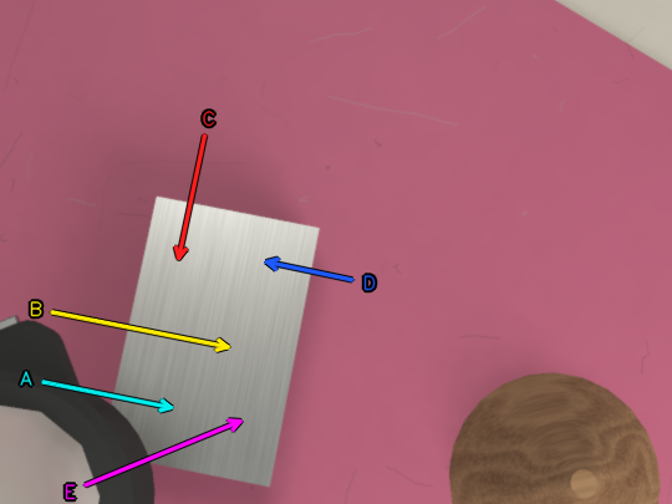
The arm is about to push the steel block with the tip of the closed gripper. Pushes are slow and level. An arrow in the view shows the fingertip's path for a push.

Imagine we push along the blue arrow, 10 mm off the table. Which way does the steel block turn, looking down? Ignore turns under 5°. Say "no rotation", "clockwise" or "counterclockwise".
counterclockwise

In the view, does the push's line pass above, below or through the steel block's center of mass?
Above it

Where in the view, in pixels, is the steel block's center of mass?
(213, 342)

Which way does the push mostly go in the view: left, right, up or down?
left

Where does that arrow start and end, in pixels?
From (351, 279) to (266, 261)
